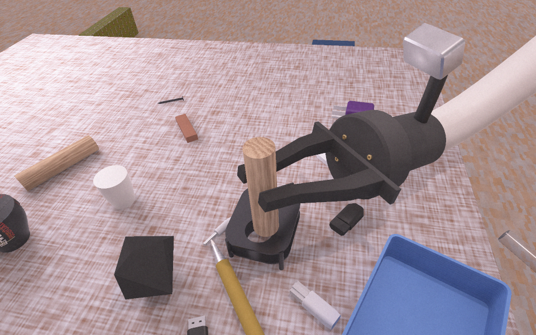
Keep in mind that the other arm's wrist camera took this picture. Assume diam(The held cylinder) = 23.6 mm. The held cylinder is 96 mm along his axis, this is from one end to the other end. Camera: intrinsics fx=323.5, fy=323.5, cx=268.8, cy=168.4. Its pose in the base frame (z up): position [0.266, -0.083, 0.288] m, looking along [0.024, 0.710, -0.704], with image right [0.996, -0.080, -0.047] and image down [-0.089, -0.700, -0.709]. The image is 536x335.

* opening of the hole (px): (259, 230)
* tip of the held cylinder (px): (266, 225)
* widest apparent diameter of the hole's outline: 29 px
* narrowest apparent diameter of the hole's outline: 24 px
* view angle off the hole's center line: 35°
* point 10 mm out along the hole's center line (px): (258, 223)
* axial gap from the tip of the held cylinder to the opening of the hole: 1.0 cm
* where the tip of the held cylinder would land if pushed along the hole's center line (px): (266, 231)
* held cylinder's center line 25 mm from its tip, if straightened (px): (264, 209)
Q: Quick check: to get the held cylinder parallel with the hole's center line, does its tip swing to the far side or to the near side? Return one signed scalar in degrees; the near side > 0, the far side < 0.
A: 0
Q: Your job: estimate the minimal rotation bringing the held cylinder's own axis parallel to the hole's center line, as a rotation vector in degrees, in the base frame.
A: [0, 0, 0]
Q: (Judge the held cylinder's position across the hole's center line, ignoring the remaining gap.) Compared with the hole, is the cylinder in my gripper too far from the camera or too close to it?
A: It's too close to the camera.
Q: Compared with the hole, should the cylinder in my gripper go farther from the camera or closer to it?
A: It should go farther from the camera.
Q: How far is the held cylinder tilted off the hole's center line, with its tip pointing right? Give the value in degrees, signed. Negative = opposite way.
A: 0
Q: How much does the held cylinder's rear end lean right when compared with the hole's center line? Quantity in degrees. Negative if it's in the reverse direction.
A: 0
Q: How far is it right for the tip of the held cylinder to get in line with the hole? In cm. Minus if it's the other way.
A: -0.7
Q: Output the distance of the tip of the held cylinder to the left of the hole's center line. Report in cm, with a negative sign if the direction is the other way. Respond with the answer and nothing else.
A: -0.7
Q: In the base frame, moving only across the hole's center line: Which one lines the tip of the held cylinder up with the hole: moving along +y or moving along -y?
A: +y
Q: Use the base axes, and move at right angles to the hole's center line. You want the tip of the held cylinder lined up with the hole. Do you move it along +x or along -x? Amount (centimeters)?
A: 0.7 cm -x
